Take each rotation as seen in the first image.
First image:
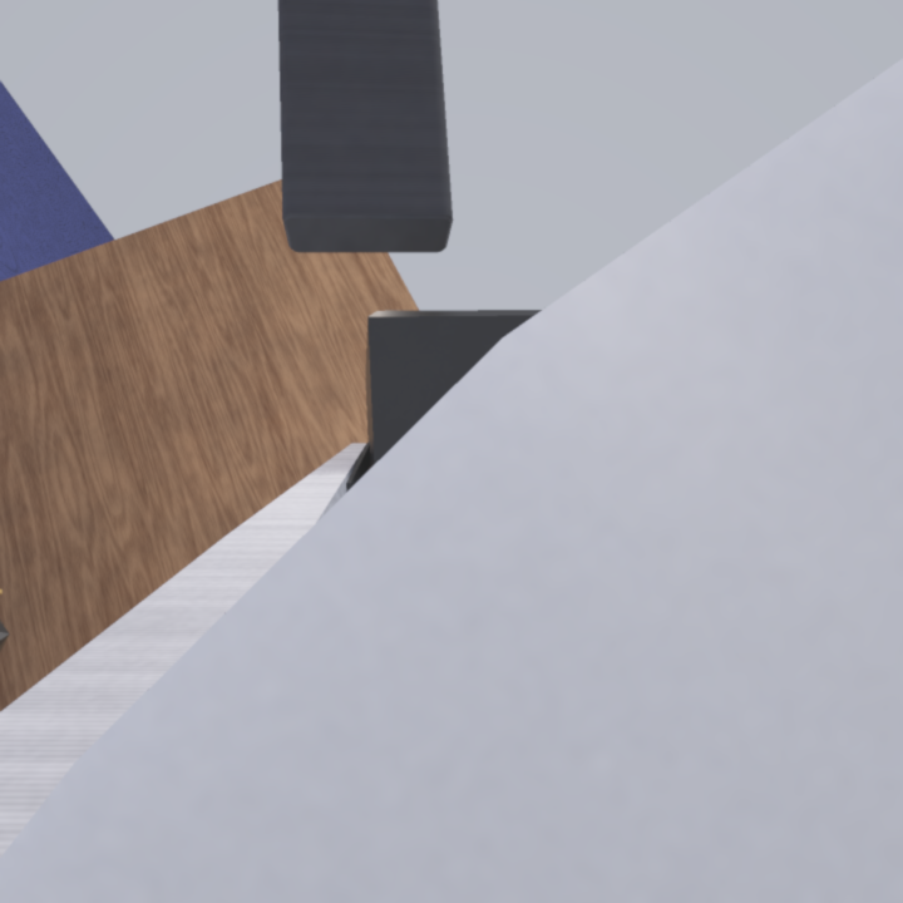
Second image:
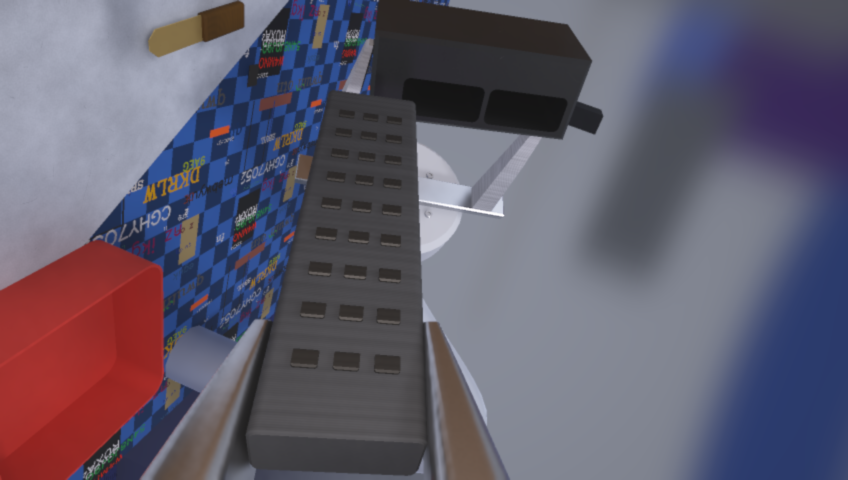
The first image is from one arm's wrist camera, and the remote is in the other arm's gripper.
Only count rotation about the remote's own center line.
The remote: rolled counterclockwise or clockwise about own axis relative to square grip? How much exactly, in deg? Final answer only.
6.3° counterclockwise
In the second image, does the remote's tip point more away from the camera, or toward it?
Away
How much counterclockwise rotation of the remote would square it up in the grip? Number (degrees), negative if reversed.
-6.3
